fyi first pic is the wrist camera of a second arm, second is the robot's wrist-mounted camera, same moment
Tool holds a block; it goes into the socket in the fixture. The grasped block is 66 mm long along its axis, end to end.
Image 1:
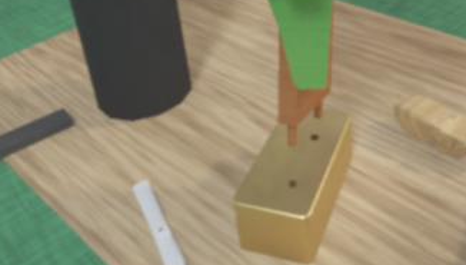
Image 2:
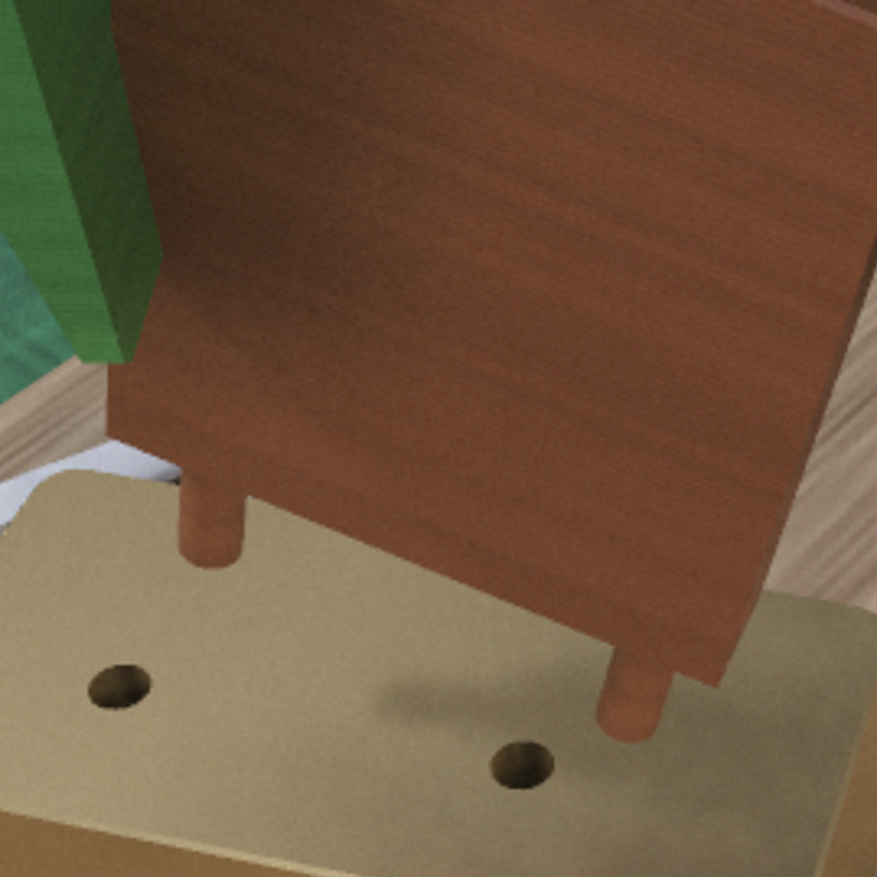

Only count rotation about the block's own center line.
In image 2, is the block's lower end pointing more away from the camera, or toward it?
Away
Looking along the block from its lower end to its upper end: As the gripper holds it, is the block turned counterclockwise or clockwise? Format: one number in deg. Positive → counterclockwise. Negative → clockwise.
+18
